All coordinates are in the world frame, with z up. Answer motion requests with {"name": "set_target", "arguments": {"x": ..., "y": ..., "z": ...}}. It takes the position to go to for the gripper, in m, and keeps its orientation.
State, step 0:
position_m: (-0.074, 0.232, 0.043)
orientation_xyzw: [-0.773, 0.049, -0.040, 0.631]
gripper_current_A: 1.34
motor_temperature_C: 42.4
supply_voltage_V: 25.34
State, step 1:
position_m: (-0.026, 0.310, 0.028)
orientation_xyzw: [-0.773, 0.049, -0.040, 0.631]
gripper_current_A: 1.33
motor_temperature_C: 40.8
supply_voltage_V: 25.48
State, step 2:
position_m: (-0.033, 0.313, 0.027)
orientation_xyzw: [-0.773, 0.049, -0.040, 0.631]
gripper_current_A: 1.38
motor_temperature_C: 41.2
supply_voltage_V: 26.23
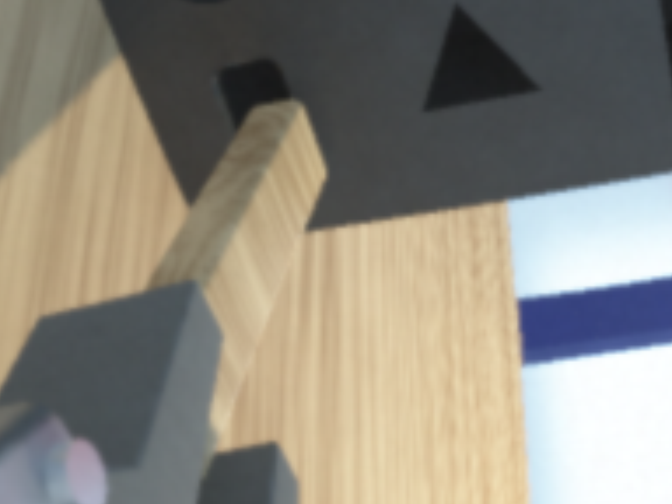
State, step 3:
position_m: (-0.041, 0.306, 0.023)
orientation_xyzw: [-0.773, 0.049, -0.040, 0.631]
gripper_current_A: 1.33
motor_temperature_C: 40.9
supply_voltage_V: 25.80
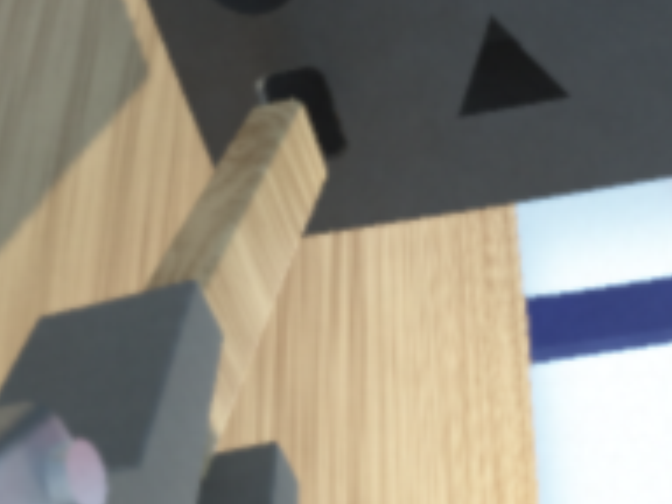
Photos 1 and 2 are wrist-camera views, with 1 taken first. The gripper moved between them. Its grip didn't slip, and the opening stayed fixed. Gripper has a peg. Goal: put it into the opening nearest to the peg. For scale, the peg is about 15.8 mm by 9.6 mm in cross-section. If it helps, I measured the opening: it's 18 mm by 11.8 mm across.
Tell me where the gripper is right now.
(-0.041, 0.306, 0.023)
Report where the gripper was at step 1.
(-0.026, 0.310, 0.028)
